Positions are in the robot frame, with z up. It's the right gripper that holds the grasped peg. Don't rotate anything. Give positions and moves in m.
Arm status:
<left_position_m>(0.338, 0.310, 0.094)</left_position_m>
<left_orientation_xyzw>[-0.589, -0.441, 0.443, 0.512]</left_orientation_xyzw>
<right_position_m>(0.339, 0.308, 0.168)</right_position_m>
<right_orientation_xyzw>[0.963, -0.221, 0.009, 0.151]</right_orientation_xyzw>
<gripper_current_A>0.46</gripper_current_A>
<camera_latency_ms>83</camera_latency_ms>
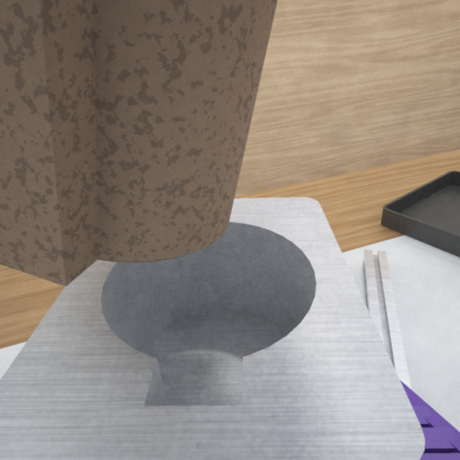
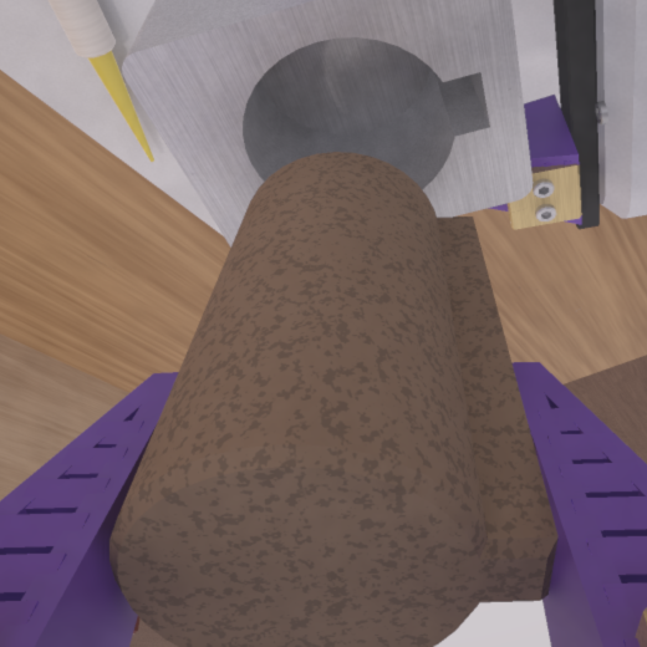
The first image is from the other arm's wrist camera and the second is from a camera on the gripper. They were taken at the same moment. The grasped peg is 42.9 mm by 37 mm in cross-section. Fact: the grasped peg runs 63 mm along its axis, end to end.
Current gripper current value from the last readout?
0.46 A

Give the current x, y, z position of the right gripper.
(0.339, 0.308, 0.168)
